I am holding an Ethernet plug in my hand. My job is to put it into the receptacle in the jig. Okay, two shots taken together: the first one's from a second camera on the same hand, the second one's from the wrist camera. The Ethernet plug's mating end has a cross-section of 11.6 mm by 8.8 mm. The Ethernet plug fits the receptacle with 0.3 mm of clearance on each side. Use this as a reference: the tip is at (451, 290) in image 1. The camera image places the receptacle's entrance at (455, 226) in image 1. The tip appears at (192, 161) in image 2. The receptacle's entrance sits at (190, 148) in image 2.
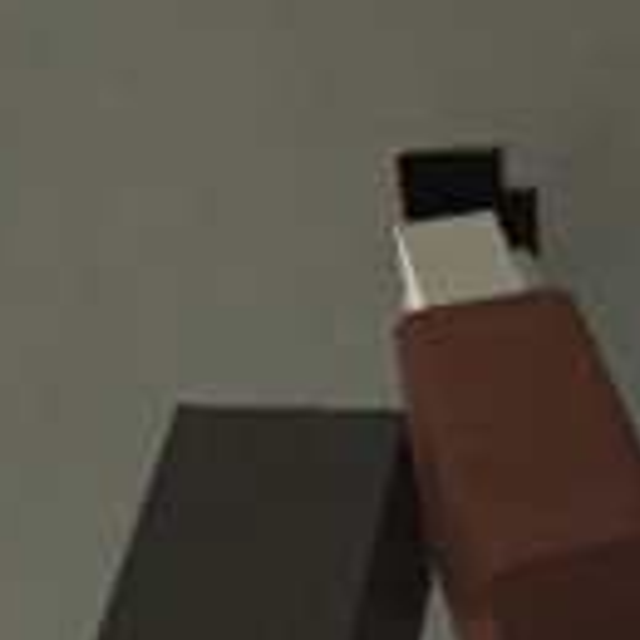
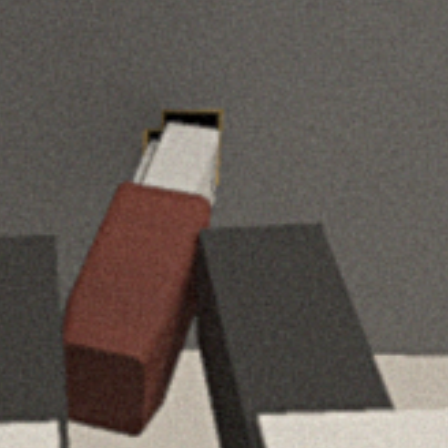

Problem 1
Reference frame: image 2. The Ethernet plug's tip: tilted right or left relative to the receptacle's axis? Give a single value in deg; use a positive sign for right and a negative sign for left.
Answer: 15
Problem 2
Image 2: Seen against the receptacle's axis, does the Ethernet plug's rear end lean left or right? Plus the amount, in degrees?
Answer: 15° left
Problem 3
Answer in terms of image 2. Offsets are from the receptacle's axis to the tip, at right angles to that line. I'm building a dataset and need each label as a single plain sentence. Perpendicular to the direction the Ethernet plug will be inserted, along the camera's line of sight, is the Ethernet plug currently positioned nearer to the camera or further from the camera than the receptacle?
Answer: It is positioned nearer to the camera.
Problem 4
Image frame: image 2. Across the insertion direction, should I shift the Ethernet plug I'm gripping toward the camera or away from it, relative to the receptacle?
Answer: I should shift it away from the camera.
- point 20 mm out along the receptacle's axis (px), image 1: (429, 375)
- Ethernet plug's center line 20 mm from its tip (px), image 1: (508, 440)
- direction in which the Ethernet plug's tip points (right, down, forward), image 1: [-0.32, -0.48, 0.82]
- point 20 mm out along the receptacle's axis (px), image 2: (194, 247)
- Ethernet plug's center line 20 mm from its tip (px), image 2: (152, 261)
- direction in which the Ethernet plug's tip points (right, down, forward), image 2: [0.35, -0.67, 0.66]
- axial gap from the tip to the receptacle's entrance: 5.4 mm
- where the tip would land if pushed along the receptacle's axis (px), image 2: (191, 135)
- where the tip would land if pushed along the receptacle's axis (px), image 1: (457, 252)
